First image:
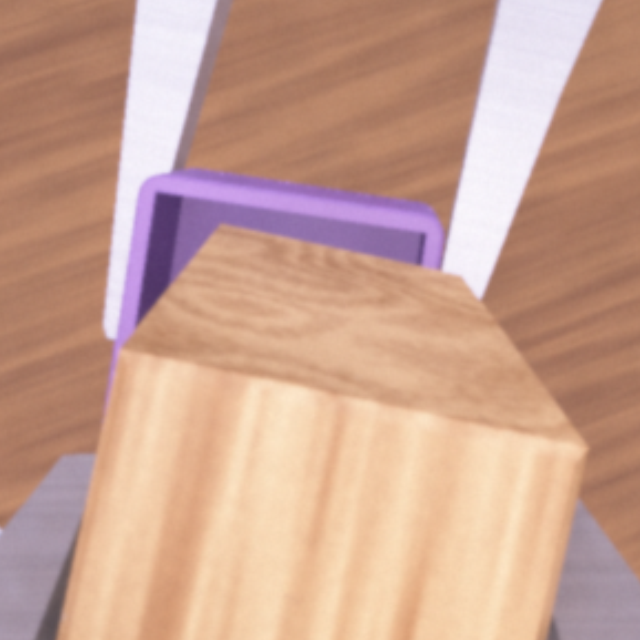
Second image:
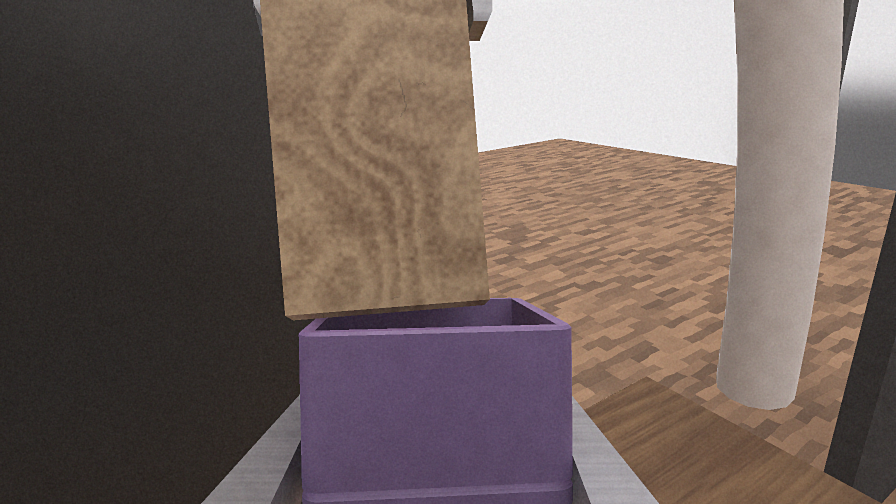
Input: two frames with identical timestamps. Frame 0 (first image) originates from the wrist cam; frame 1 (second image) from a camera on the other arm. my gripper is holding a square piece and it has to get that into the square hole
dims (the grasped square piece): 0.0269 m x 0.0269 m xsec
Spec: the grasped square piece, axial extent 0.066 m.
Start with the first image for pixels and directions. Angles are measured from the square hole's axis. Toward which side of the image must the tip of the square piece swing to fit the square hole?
Right

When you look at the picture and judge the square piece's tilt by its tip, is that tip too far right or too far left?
The tip is too far left.

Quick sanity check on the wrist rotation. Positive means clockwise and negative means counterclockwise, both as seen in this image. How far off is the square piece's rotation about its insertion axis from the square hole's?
3.7°

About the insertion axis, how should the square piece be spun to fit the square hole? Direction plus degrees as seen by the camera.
CCW 3.7°

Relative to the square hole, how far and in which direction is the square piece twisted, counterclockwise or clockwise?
It's twisted 3.7° clockwise.

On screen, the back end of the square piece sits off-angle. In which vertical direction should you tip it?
Up

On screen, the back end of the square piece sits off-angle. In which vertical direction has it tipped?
Down

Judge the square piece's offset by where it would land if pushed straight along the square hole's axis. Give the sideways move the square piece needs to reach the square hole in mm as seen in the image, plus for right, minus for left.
-5.2 mm

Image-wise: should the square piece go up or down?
Up

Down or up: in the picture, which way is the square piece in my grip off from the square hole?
down

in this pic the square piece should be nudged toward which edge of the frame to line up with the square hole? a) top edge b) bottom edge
a

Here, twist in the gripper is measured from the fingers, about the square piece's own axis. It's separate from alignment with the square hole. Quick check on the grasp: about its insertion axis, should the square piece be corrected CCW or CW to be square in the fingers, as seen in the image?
CCW

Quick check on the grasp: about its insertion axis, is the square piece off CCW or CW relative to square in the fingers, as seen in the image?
CW

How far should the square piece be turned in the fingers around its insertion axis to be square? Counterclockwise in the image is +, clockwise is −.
12.4°
